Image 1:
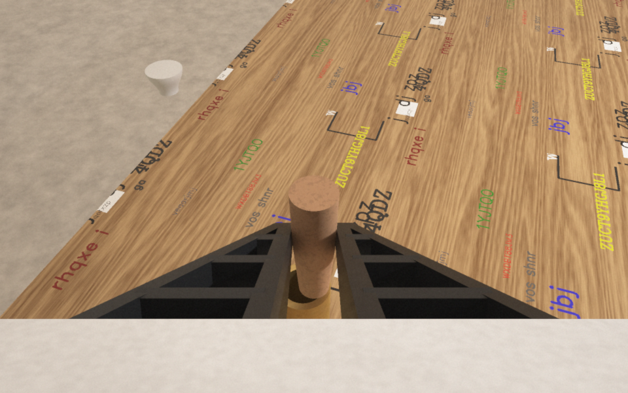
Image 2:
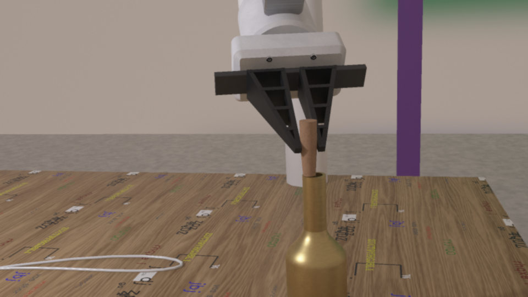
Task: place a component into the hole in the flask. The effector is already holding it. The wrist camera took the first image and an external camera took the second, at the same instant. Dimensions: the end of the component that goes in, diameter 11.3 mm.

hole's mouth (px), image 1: [302, 285]
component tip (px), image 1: [314, 285]
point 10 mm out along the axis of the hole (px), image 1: [302, 264]
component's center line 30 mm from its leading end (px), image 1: [314, 215]
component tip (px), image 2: [309, 174]
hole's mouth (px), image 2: [314, 174]
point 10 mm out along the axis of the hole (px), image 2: [313, 160]
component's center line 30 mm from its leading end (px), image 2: [308, 131]
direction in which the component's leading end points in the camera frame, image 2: [0.04, 0.98, 0.22]
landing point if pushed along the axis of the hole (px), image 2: [309, 175]
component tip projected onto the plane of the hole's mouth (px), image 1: [314, 285]
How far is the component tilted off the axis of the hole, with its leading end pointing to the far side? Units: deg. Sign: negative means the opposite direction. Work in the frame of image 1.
0
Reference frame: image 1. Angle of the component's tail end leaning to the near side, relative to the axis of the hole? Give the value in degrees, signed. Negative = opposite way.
0
